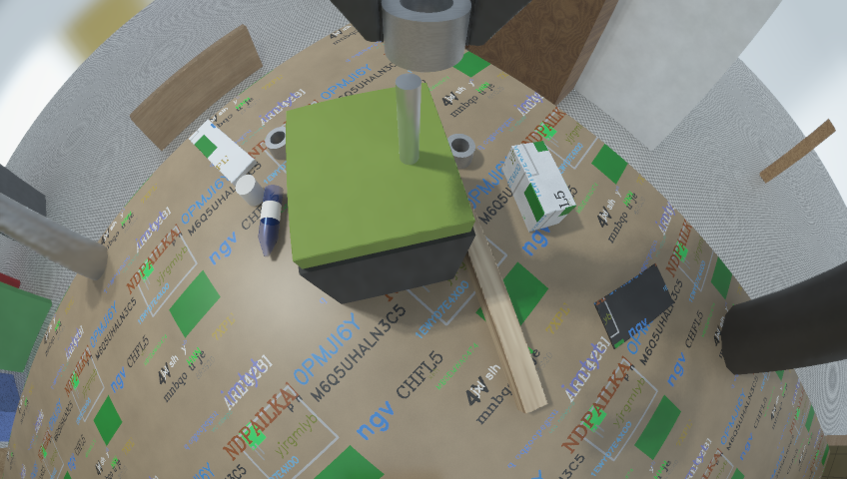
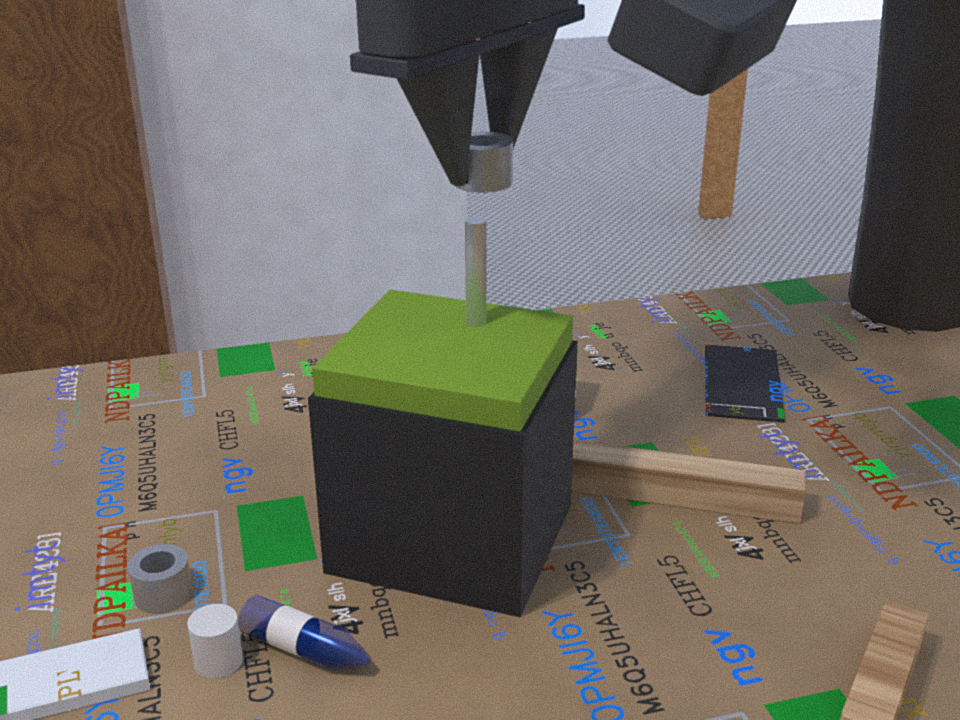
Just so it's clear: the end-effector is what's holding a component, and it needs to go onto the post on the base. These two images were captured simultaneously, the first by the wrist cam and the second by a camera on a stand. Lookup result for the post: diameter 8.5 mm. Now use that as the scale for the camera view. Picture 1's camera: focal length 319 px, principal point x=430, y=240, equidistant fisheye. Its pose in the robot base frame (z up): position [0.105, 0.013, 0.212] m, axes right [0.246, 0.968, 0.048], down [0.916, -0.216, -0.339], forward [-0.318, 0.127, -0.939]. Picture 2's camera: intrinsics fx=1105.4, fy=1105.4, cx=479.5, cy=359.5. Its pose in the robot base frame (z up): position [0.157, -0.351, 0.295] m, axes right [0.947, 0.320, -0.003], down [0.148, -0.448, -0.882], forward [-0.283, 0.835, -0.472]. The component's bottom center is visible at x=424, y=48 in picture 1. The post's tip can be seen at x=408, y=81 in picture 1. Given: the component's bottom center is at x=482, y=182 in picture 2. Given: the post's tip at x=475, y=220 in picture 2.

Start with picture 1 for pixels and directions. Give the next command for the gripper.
Shift the component 5 mm to the left. Then slide it straight on.
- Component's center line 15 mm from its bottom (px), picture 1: x=426, y=6
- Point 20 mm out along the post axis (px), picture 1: x=408, y=31
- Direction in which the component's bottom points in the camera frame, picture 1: [-0.05, 0.34, 0.94]
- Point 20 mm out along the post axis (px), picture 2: x=475, y=170
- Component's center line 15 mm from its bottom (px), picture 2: x=482, y=144
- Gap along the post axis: 14 mm
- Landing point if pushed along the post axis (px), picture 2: x=482, y=216
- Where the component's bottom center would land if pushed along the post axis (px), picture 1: x=422, y=81
